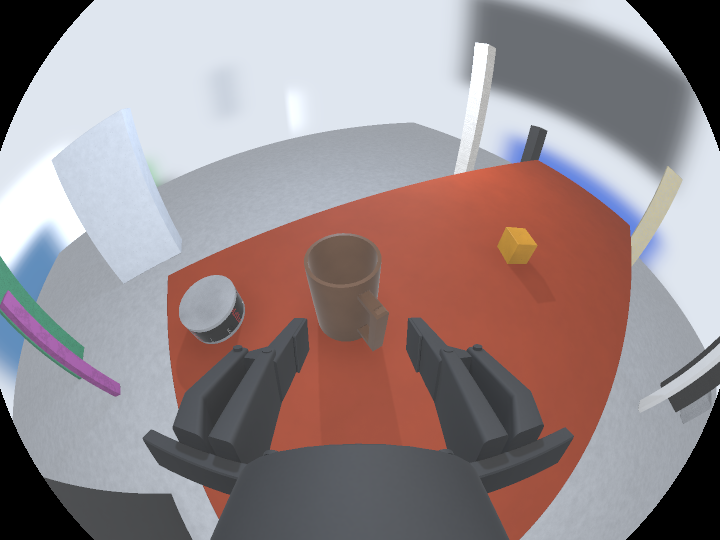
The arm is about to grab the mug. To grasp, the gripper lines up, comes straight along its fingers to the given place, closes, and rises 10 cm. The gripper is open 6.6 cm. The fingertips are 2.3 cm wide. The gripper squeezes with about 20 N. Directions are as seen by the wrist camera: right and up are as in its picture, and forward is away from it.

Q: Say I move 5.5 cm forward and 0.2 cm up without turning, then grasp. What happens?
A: It's held firmly, and lifts cleanly.

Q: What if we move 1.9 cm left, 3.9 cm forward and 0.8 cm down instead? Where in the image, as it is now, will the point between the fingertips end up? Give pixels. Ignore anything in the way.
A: [335, 331]

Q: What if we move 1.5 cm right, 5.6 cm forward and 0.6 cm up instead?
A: [374, 311]

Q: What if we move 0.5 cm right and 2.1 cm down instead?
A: [365, 363]

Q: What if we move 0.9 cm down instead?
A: [357, 348]
